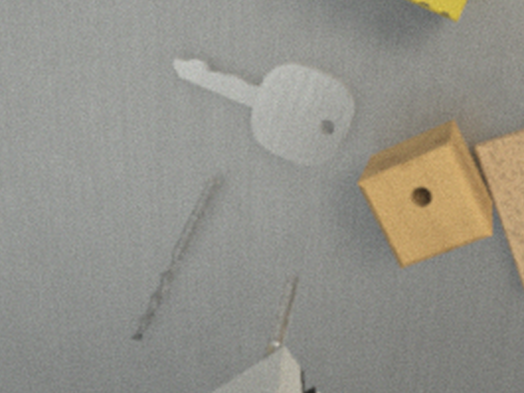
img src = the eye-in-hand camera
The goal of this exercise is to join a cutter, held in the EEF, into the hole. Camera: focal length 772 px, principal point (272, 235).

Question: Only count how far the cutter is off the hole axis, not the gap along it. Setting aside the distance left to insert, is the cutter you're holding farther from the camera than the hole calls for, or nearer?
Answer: Farther

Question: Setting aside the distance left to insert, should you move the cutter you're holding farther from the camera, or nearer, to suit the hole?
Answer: Nearer

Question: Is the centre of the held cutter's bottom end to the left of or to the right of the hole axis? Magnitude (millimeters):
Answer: Left, 20 mm

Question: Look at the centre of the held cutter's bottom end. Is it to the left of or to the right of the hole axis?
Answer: Left

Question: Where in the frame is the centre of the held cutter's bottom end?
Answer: (292, 280)

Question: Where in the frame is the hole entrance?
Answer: (421, 197)

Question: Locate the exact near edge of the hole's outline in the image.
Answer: (425, 187)

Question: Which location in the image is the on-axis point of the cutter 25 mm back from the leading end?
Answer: (275, 342)

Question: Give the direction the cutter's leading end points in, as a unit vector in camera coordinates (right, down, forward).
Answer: [0.16, -0.46, 0.87]

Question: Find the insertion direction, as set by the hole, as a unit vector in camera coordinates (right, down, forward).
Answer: [0.26, -0.38, 0.89]

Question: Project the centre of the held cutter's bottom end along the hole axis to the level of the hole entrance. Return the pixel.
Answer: (302, 263)
